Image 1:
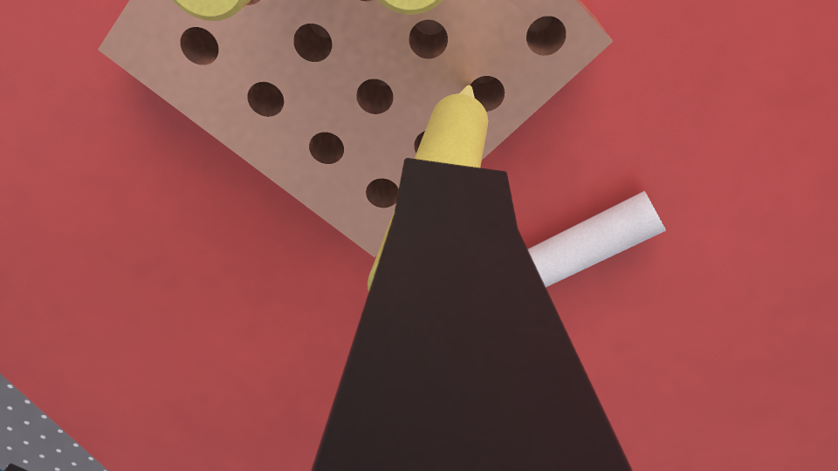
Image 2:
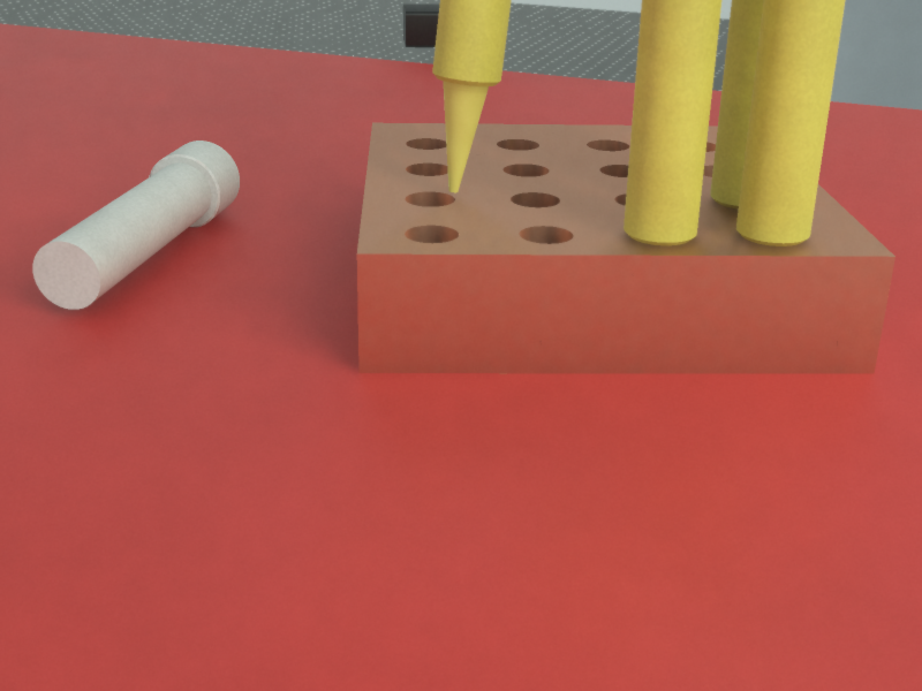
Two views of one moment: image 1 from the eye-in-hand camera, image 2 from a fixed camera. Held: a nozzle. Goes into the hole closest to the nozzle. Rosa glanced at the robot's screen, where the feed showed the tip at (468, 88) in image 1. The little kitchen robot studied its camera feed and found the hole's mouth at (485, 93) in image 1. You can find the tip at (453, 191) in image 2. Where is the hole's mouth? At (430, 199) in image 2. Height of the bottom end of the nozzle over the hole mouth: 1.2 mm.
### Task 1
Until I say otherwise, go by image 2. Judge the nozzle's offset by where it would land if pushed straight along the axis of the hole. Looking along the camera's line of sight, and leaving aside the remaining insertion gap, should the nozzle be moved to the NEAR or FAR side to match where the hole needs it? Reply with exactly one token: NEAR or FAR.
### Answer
NEAR
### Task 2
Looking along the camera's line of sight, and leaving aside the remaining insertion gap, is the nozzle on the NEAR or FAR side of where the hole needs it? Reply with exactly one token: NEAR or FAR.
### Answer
FAR
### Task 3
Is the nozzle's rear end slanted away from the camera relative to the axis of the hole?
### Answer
yes
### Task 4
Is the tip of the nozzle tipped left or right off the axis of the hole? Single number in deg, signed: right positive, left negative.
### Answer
-5.6
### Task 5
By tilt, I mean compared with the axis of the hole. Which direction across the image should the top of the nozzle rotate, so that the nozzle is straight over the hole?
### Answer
Left
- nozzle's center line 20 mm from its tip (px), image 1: (461, 114)
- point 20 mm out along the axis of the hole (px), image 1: (489, 121)
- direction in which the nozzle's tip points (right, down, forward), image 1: [0.16, -0.53, 0.83]
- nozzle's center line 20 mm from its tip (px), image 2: (464, 99)
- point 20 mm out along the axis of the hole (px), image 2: (430, 107)
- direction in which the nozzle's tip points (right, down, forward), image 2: [-0.12, 0.93, 0.34]
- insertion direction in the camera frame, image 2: [-0.02, 0.91, 0.42]
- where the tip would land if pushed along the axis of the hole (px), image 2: (453, 196)
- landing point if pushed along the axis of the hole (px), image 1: (468, 87)
